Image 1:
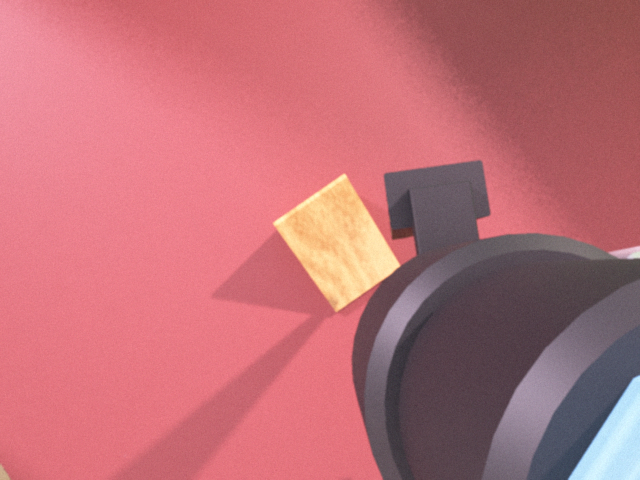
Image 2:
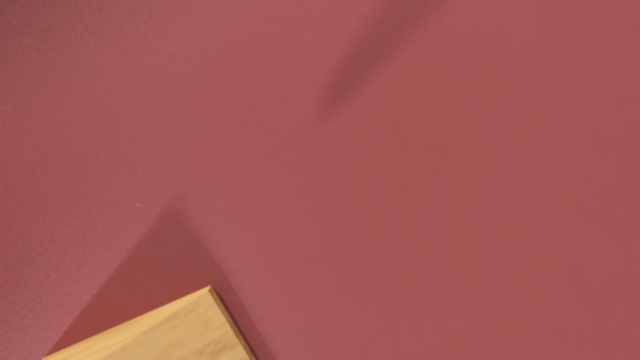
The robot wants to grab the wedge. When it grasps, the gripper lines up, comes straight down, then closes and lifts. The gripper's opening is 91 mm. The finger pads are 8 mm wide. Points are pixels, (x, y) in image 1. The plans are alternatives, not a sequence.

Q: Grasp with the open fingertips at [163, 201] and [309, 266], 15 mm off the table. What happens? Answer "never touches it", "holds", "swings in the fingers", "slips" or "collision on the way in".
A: collision on the way in

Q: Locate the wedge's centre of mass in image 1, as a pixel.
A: [331, 234]

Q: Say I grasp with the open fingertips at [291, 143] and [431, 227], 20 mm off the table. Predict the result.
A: It slips out as the fingers close.
